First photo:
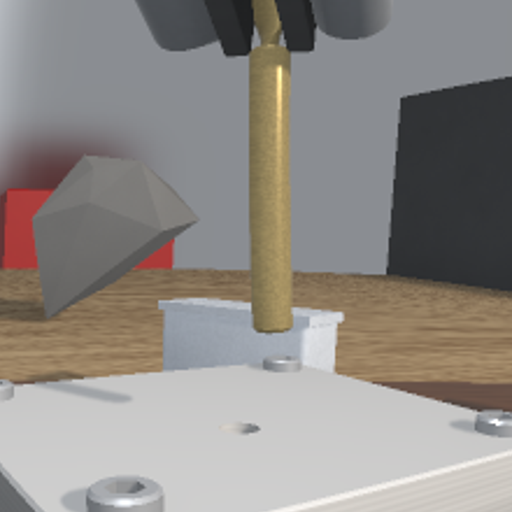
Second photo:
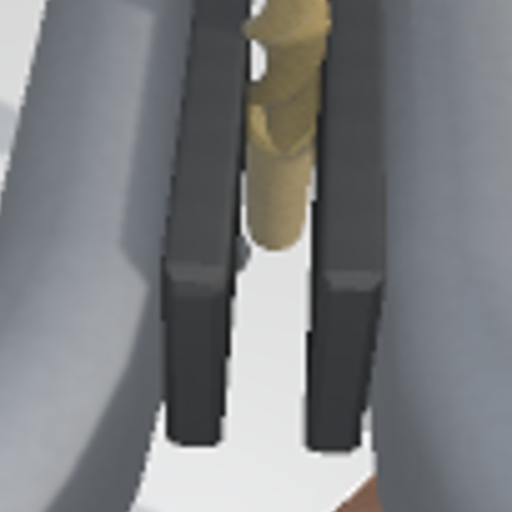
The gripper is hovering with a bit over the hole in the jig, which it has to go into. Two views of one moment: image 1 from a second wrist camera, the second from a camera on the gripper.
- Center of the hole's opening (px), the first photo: (239, 428)
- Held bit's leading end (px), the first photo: (272, 330)
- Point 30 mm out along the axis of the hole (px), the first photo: (257, 113)
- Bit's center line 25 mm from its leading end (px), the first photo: (269, 64)
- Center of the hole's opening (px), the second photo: (221, 251)
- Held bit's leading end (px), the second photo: (275, 225)
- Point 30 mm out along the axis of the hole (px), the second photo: (256, 132)
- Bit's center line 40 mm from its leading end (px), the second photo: (286, 33)
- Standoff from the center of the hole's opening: 9.7 mm
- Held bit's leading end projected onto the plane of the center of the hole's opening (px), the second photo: (262, 256)
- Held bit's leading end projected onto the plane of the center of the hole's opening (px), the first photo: (268, 431)
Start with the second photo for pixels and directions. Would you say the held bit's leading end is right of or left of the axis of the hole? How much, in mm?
Right, 2.9 mm
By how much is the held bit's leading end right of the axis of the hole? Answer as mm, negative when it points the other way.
2.9
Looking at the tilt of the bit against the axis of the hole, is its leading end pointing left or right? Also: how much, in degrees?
Right, 4.7 deg
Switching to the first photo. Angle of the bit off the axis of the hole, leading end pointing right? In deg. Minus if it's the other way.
4.9
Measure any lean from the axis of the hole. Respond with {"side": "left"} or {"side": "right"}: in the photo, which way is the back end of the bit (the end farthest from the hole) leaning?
{"side": "left"}
